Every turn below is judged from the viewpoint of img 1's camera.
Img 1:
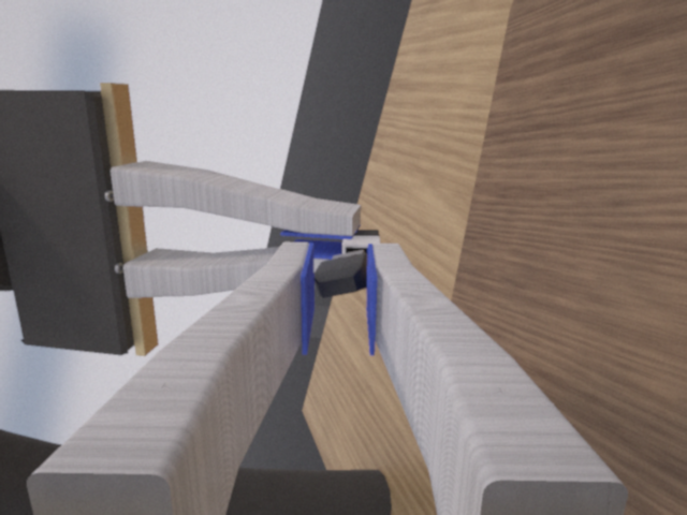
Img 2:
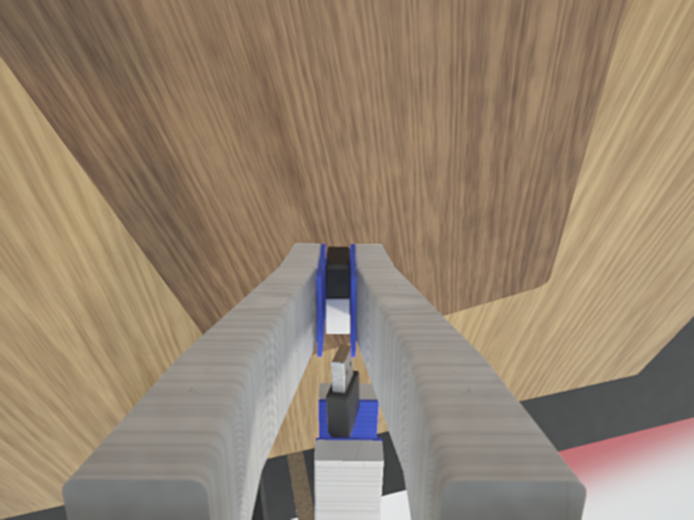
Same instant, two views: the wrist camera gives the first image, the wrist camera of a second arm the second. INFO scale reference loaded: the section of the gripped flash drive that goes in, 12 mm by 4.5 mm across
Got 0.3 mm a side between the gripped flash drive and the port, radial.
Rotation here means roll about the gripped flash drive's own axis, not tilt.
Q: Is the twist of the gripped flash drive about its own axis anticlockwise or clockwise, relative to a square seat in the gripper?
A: Anticlockwise
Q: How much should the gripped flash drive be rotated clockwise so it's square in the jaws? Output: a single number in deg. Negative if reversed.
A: 14
